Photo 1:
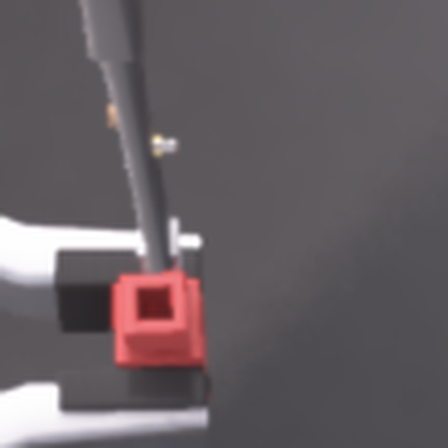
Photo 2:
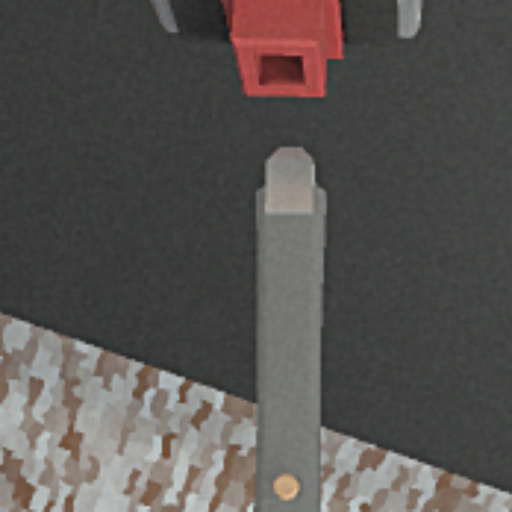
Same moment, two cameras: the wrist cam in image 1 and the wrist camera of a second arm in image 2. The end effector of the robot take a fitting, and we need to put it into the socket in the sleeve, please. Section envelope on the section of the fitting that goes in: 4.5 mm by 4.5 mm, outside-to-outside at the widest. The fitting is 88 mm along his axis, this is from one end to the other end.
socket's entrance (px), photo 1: [154, 303]
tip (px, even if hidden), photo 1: [163, 266]
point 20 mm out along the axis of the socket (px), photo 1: [139, 238]
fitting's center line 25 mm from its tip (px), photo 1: [144, 166]
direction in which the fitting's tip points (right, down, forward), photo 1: [0.00, 0.29, 0.96]
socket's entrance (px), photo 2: [279, 71]
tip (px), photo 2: [292, 152]
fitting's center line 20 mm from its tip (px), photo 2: [289, 334]
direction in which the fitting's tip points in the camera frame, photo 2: [-0.04, -0.94, 0.35]
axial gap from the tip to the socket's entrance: 8 mm
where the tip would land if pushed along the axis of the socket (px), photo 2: [295, 84]
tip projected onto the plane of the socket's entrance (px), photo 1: [168, 292]

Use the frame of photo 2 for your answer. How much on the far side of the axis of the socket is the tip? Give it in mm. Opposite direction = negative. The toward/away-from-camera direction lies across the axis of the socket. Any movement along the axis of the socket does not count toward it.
2

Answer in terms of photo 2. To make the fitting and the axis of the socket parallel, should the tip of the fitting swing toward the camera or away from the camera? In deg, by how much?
1° toward

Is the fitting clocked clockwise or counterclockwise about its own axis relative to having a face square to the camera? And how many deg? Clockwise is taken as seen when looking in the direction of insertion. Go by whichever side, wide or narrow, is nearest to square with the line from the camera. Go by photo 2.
4° counterclockwise

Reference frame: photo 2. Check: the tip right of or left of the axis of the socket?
right

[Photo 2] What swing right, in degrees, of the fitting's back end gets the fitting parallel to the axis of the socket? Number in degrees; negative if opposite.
-2

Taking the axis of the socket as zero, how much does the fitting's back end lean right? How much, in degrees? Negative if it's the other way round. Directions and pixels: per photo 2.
2

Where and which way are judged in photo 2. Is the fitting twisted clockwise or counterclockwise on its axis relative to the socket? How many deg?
2° clockwise
